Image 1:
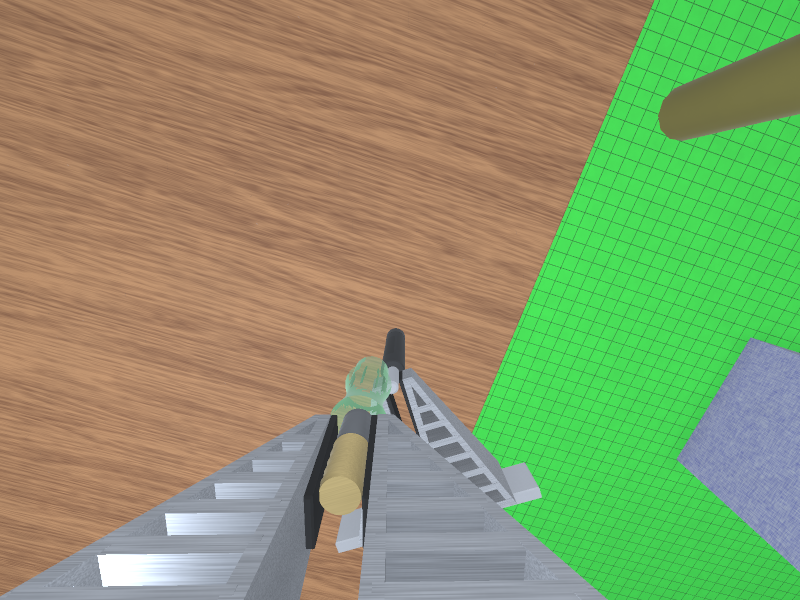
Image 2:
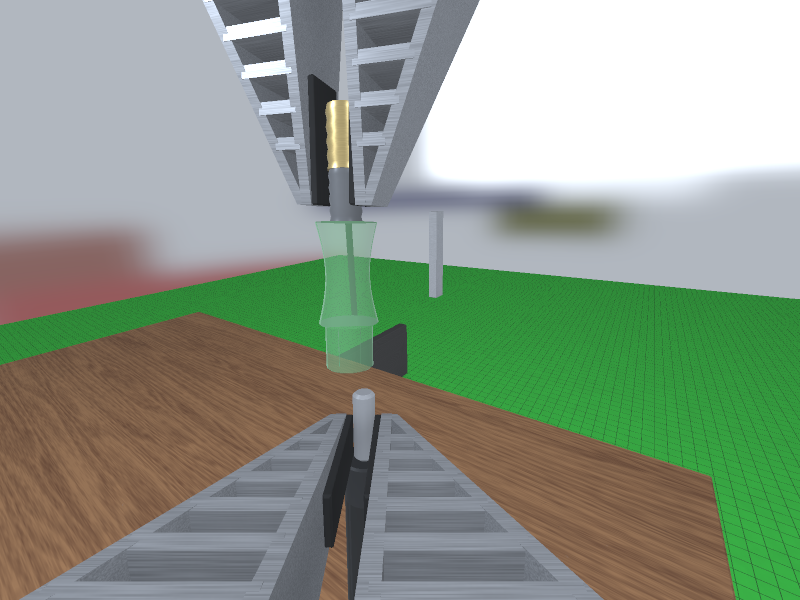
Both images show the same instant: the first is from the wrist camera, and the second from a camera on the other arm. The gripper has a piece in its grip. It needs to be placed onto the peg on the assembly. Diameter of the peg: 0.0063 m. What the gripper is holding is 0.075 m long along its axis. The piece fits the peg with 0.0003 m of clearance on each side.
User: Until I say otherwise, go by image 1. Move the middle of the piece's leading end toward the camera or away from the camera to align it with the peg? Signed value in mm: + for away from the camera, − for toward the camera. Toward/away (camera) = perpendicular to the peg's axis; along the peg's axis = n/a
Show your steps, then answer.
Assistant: Image 1: leading end at [371, 372], peg at [391, 388]
Image 2: leading end at [350, 365], peg at [363, 391]
Let g be the gap along the axis, d the offset away from image 1's camera, and s the offset to the right in image 1
s ≈ -9.6 mm
In image 1 it looks -5.9 mm out along the axis: 0.39 g + 0.92 d + 0.07 s = -5.9
In image 2 it looks 8.2 mm out along the axis: 0.91 g - 0.35 d - 0.23 s = 8.2
Solving: g = 3.8 mm, d = -7.3 mm
Final answer: 7.3
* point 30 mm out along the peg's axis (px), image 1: [388, 422]
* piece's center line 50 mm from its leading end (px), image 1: [355, 434]
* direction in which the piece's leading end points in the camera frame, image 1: [0.01, -0.15, 0.99]
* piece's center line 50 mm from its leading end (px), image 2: [345, 199]
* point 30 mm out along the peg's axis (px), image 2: [361, 287]
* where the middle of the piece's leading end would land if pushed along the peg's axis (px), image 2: [350, 376]
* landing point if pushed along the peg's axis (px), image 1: [372, 369]
